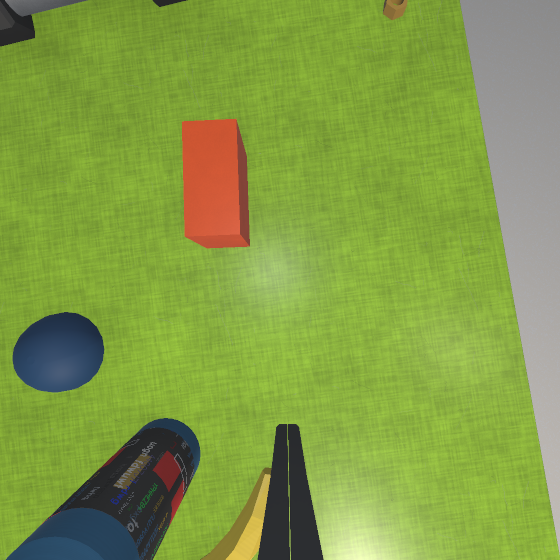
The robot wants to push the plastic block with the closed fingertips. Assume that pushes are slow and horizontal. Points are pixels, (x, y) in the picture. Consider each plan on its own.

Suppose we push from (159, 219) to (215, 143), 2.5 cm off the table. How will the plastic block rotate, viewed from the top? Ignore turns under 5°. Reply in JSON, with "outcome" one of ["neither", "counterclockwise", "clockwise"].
{"outcome": "clockwise"}

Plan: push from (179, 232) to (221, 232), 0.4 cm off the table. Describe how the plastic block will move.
It slides, and turns counterclockwise by about 20° (seen from above).

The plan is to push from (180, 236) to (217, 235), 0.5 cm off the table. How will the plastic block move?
It slides, and turns counterclockwise by about 20° (seen from above).

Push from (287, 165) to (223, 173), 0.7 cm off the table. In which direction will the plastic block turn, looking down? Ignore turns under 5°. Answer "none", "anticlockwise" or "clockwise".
anticlockwise

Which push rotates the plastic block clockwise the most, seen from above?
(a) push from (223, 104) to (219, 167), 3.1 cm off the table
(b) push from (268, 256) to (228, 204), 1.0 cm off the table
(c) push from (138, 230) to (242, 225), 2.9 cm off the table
(b)

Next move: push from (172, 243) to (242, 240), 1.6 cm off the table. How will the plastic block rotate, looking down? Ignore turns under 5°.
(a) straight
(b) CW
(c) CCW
c
